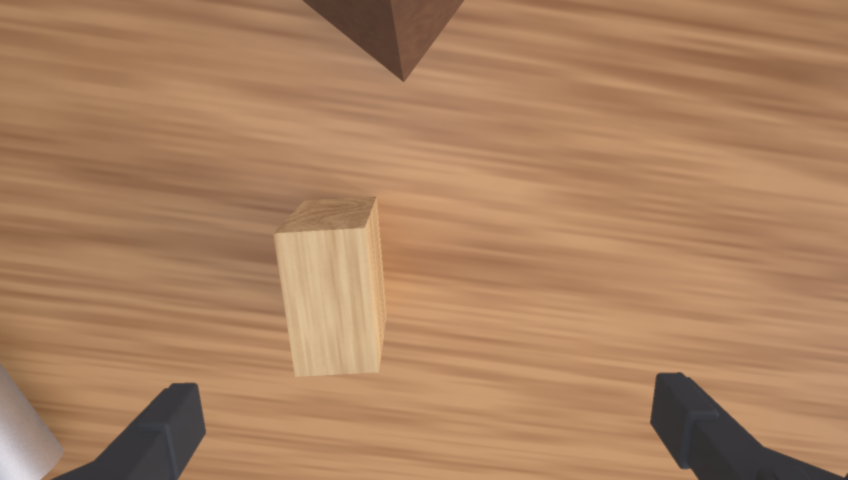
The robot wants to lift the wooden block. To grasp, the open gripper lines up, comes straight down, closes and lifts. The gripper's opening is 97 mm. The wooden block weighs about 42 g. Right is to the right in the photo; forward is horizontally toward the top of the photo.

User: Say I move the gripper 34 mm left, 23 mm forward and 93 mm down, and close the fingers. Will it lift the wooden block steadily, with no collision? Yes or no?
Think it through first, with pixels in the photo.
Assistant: Open fingertips: [204, 203] and [463, 198]
Their height above the table: 14 mm
Way in: clear.
The fingers overlap it by 32 mm from their tips.
Width at the pads: 28 mm
Once gripped, the pads press on it head-on.
Weight: about 42 g
Center of mass: [338, 280], 26 mm horizontally from the middle of where it's gripped
The pads can hold that.
Answer: Yes
